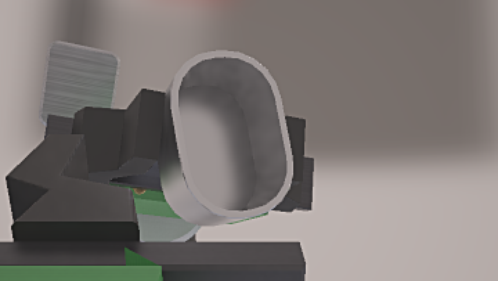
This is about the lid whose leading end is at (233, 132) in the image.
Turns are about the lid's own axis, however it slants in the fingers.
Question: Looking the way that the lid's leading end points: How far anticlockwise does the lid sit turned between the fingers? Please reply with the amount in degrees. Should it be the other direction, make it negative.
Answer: -16
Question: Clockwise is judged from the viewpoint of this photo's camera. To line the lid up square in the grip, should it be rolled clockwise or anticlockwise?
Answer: Clockwise
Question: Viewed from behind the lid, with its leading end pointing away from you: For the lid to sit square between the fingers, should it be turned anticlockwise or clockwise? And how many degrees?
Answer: 16° anticlockwise
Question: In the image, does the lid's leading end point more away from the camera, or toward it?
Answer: Toward
